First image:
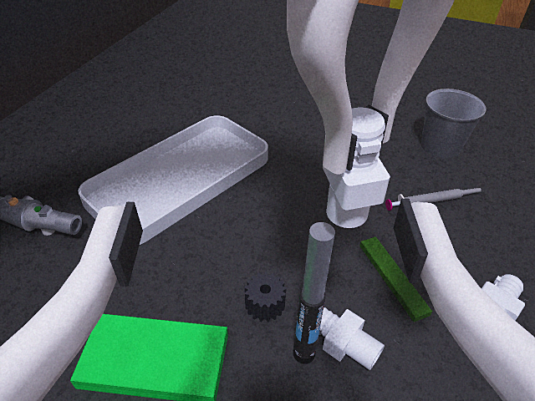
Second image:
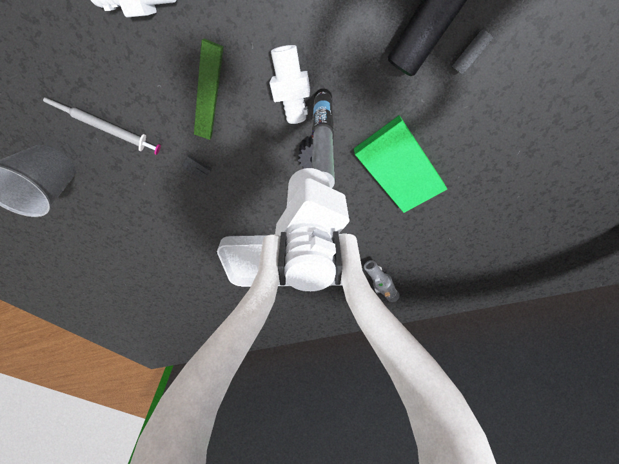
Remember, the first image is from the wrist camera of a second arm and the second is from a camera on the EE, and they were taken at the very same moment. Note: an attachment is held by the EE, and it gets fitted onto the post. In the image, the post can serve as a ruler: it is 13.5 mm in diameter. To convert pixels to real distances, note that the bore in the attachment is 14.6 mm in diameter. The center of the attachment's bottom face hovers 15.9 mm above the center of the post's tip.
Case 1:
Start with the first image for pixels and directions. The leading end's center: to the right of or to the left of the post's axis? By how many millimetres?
right, 10.8 mm
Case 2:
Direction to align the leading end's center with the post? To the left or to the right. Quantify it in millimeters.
left, 10.8 mm
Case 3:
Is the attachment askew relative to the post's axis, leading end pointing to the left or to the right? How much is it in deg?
right, 1.2°
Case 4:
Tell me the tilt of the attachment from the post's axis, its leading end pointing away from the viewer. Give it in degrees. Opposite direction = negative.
2.3
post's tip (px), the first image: (322, 231)
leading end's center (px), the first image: (347, 212)
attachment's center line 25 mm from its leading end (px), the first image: (353, 176)
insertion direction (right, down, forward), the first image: [-0.01, 0.72, 0.70]
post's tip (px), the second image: (322, 182)
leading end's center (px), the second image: (309, 185)
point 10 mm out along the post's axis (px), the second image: (322, 192)
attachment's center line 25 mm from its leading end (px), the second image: (309, 218)
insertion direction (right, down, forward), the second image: [0.04, -0.69, 0.72]
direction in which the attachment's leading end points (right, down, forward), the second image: [-0.01, -0.69, 0.72]
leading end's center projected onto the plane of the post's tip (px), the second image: (310, 169)
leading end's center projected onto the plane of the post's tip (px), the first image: (342, 233)
